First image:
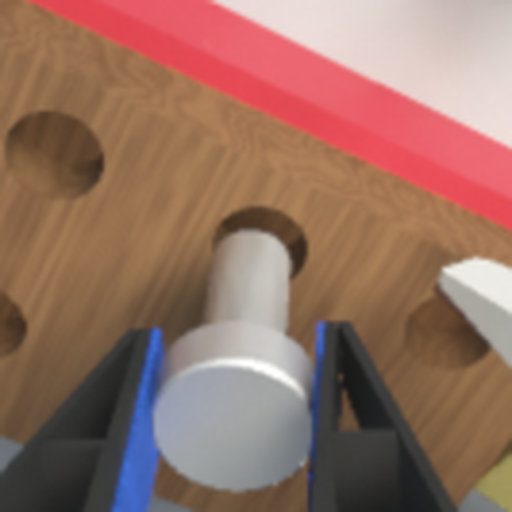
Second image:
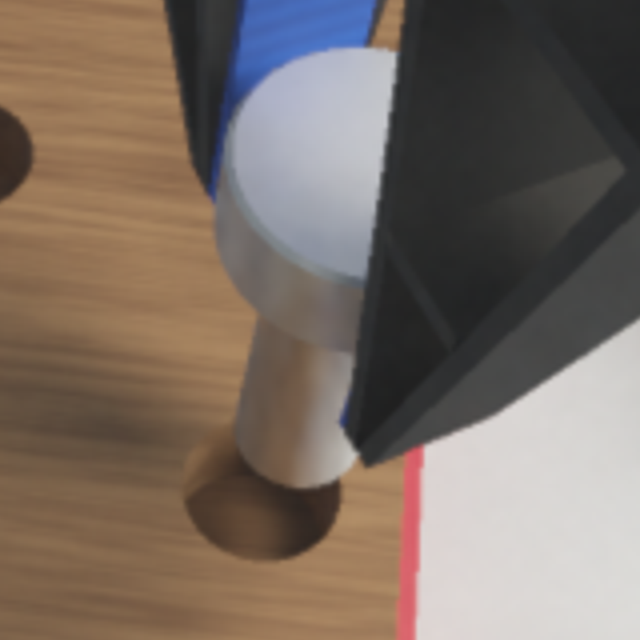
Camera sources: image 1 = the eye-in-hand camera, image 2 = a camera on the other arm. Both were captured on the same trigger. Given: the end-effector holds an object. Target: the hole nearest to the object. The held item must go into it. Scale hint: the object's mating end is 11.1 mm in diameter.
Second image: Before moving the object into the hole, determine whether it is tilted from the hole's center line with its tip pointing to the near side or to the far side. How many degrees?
0°

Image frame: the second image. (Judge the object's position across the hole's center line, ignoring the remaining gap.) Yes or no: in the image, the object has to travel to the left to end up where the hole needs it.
Yes
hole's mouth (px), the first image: (259, 248)
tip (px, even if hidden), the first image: (251, 261)
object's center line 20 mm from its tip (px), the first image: (243, 340)
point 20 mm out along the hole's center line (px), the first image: (251, 322)
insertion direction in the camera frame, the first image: [0.02, -0.60, 0.80]
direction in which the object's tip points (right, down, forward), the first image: [0.02, -0.60, 0.80]
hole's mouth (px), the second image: (262, 488)
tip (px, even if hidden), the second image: (296, 433)
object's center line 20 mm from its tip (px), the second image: (333, 310)
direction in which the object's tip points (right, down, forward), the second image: [-0.09, 0.55, 0.83]
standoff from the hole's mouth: 0.008 m
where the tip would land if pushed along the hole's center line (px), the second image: (285, 474)
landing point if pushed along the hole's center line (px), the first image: (255, 234)
